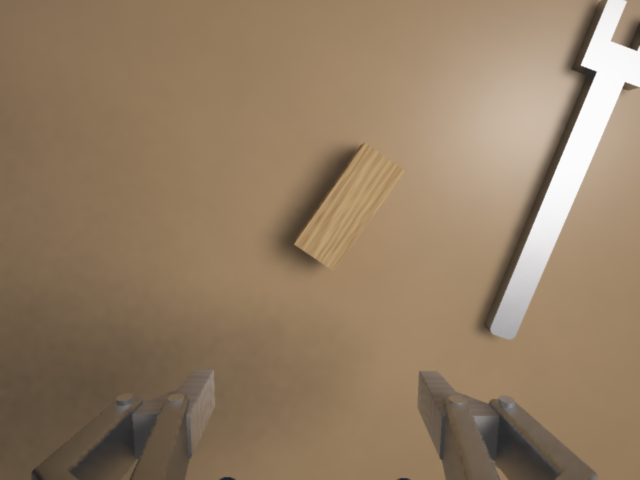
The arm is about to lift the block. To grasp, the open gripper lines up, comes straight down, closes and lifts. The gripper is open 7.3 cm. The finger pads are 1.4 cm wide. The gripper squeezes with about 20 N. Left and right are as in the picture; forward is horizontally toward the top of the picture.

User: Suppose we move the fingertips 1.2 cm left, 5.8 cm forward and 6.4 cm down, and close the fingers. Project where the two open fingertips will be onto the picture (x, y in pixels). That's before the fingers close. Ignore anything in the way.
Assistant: (217, 211) and (367, 213)

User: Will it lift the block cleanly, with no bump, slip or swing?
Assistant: No.

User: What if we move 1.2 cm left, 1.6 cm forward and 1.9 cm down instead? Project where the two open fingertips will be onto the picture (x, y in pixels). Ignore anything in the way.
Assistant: (193, 328) and (377, 329)

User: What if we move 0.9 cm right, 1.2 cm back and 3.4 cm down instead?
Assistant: (253, 375) and (418, 376)

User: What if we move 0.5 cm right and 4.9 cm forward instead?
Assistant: (224, 252) and (438, 254)
